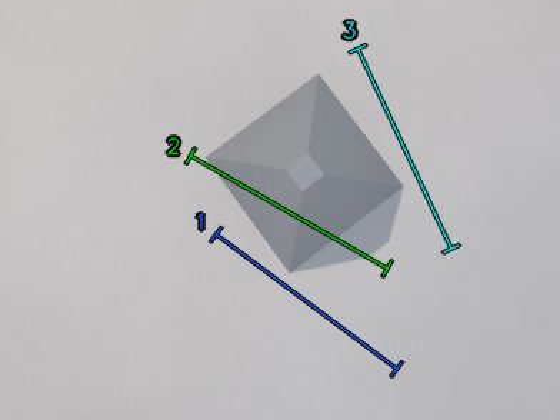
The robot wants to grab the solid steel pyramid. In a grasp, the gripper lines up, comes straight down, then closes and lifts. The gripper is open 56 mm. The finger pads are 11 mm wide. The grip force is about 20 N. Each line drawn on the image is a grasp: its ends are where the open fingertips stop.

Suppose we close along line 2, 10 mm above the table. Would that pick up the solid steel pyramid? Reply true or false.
false
